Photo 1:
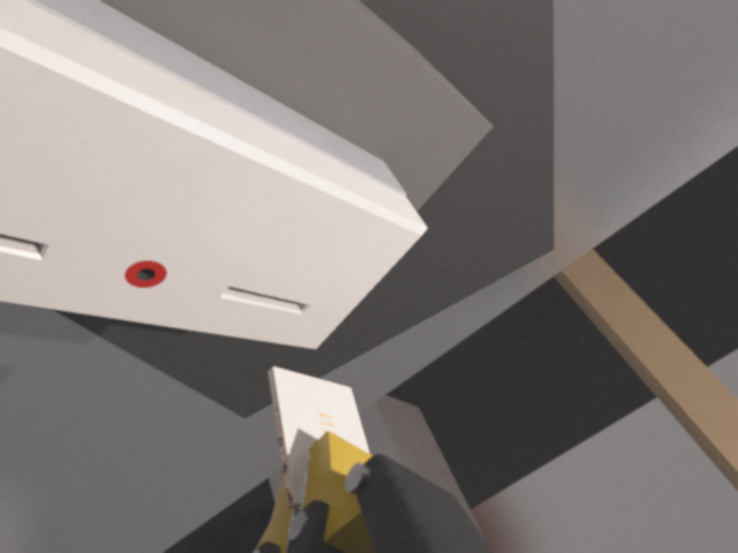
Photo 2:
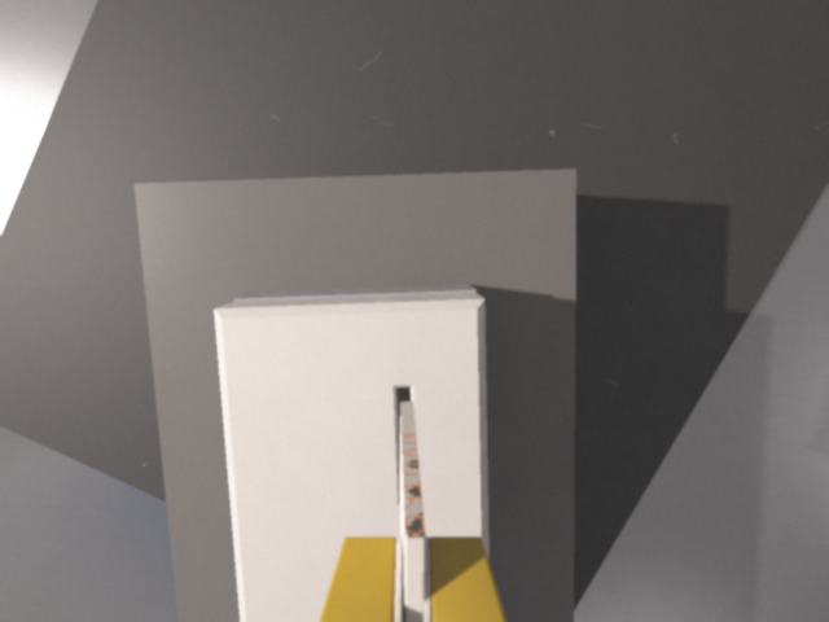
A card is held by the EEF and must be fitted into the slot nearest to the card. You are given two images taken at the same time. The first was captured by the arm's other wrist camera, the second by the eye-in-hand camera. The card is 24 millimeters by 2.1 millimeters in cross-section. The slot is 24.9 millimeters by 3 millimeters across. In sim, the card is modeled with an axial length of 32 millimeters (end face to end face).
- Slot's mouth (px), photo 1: [268, 301]
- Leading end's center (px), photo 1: [311, 379]
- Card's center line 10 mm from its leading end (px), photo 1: [319, 414]
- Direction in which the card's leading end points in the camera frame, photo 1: [-0.26, -0.68, 0.68]
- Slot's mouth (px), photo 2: [405, 445]
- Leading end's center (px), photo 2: [406, 469]
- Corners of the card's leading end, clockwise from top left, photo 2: [400, 401], [413, 401], [413, 532], [400, 532]
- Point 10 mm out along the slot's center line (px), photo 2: [406, 465]
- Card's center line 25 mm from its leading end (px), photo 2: [412, 583]
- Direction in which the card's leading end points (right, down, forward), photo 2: [-0.04, -0.28, 0.96]
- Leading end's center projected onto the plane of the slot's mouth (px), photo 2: [405, 420]
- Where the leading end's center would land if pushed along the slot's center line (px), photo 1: [284, 305]
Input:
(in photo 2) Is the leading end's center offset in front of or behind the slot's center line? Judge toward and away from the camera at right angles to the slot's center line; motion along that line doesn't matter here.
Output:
In front
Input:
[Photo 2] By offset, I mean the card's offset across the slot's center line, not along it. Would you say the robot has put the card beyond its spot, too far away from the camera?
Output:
No
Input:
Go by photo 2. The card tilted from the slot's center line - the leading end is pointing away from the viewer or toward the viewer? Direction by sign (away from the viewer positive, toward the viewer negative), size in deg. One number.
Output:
-8
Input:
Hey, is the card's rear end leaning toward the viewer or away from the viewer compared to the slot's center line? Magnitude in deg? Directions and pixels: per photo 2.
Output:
Away, 8°
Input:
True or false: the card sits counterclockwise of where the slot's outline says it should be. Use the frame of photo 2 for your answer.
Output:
False.
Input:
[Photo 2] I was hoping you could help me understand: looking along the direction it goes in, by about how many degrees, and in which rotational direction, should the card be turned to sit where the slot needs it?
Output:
2° counterclockwise
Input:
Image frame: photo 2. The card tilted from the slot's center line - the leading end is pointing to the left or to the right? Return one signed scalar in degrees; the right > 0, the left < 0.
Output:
-1
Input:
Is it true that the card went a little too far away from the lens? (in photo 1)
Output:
Yes
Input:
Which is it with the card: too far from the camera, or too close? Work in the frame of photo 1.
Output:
Too far from the camera, 4.0 mm.
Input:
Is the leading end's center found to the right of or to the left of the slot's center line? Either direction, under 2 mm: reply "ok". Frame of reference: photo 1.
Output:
Right
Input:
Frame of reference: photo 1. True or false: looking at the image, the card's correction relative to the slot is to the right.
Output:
False
